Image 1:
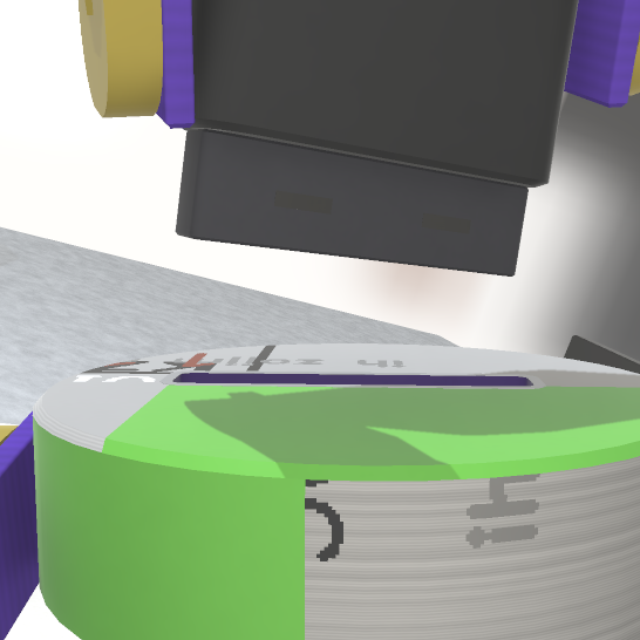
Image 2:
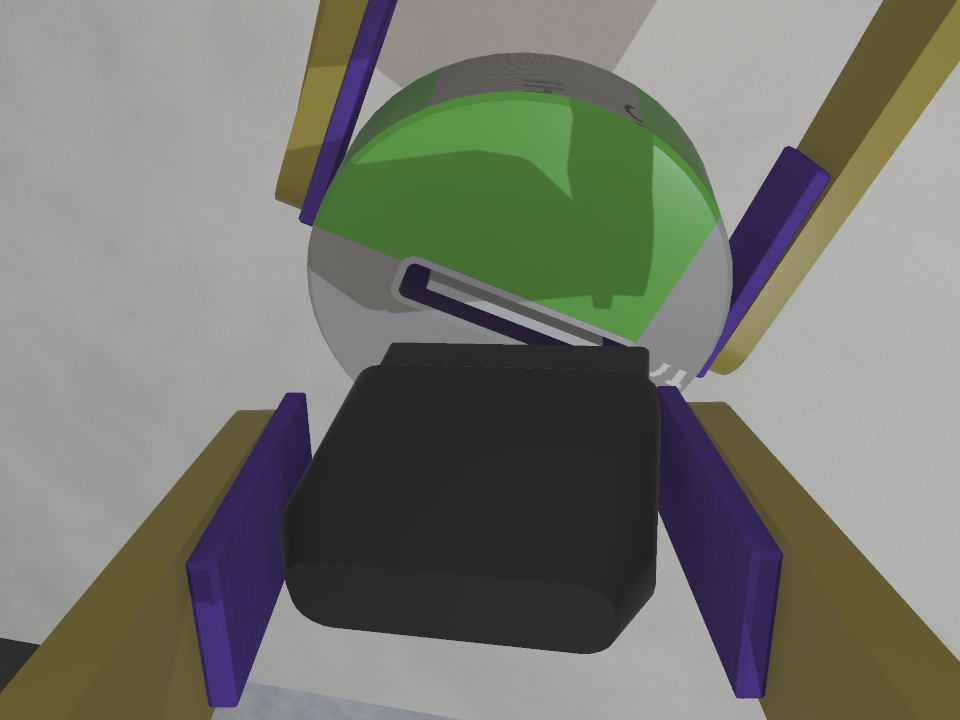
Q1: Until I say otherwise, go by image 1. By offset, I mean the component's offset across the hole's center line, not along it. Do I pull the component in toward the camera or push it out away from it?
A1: Push it out away from the camera, 2.2 mm.
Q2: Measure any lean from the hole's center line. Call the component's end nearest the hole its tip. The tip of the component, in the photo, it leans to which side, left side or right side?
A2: left
